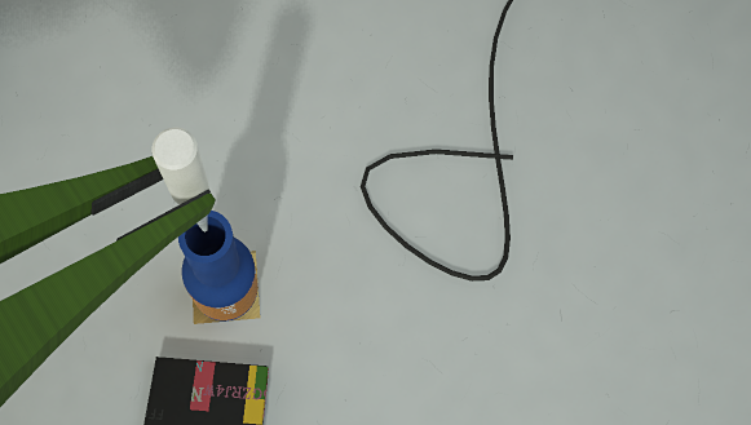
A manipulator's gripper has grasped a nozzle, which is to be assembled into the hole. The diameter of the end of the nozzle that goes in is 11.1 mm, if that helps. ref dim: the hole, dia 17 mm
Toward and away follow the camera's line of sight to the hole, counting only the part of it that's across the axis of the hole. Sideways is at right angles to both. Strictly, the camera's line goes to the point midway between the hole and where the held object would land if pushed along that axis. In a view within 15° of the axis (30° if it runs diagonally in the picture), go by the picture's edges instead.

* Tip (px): (204, 228)
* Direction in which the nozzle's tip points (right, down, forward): [-0.02, 0.36, 0.93]
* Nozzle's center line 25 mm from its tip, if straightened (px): (198, 212)
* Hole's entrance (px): (205, 235)
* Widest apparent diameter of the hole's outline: 41 px
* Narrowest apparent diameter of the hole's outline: 39 px
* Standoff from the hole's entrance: 9.7 mm
